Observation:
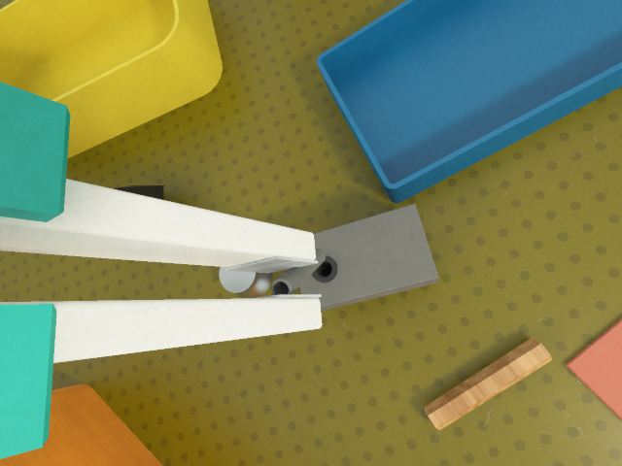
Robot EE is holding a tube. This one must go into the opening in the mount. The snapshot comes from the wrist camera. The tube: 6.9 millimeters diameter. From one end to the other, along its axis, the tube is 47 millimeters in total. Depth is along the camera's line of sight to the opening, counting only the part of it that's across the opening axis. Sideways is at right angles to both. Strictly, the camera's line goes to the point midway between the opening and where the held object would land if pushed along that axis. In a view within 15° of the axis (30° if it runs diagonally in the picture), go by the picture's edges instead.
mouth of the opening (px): [323, 268]
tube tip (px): [317, 256]
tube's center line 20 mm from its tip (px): [305, 267]
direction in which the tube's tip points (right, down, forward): [0.26, -0.16, 0.95]
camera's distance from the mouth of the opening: 16.9 cm
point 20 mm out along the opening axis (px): [311, 263]
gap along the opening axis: 9 mm
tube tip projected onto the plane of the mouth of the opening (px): [323, 258]
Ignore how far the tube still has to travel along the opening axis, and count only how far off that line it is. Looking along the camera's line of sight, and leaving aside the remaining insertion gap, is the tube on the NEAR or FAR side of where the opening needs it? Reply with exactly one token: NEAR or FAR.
FAR
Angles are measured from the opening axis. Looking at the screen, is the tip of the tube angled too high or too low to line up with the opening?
Too high
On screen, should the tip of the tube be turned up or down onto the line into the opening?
down
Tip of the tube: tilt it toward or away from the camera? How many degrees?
Toward, 9°
